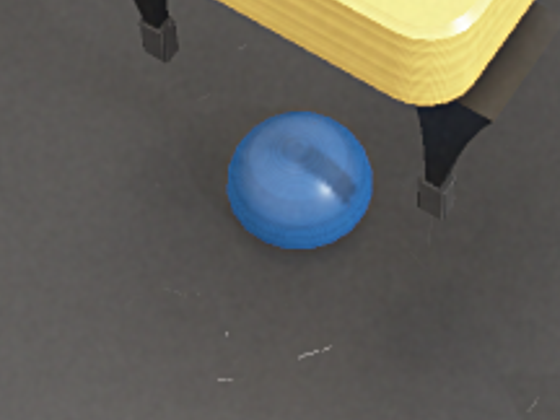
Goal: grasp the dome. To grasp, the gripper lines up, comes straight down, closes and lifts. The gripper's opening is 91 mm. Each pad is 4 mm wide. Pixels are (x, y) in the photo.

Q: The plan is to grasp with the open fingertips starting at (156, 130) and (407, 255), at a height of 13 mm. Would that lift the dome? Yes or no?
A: No
